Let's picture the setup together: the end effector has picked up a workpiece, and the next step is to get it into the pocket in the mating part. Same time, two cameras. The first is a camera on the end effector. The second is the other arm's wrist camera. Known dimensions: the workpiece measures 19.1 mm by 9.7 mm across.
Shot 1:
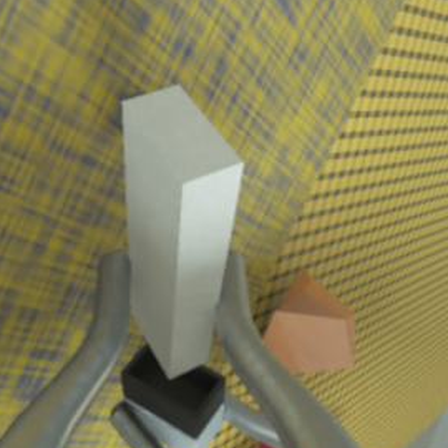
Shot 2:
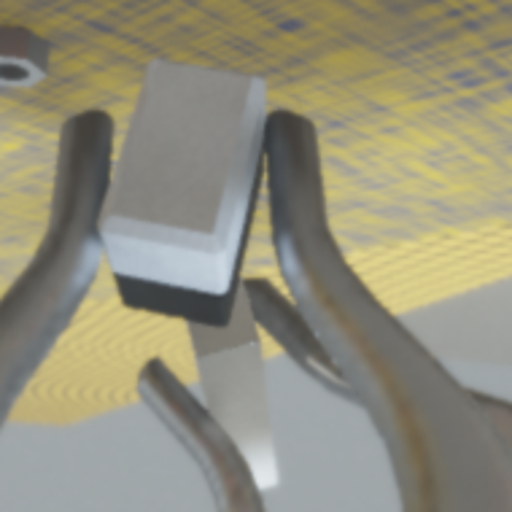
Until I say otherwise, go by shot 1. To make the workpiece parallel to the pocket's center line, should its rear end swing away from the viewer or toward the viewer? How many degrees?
away, 7.7°

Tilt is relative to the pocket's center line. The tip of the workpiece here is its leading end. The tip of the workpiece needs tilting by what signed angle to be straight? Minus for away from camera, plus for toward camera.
+7.7°

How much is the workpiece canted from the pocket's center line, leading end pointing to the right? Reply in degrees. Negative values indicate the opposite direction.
-2.5

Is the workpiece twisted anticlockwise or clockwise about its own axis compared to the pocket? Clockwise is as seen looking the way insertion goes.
clockwise

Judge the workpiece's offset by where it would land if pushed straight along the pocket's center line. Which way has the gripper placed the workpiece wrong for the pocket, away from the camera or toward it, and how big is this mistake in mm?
Toward the camera, 2 mm.

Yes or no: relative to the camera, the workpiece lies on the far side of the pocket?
No

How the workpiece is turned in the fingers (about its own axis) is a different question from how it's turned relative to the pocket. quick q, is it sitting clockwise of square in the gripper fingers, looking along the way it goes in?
no

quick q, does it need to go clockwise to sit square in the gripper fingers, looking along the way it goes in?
yes

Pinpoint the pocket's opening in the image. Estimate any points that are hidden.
(173, 376)

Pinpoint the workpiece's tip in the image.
(168, 336)

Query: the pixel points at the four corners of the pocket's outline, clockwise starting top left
(152, 342), (220, 379), (195, 413), (126, 372)

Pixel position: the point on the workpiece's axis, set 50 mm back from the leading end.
(177, 180)

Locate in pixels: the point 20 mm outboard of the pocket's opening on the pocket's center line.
(172, 327)

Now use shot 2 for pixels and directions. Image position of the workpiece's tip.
(212, 293)

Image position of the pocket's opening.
(194, 235)

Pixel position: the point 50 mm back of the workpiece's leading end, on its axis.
(236, 423)

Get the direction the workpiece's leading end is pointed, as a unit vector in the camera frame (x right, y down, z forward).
[-0.11, -0.62, -0.77]

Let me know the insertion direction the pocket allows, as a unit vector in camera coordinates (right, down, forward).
[-0.06, -0.52, -0.85]

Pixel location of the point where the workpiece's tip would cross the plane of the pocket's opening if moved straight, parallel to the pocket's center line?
(208, 239)

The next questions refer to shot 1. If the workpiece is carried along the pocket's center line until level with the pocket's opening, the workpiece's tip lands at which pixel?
(169, 382)

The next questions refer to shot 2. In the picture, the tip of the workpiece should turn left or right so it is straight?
right
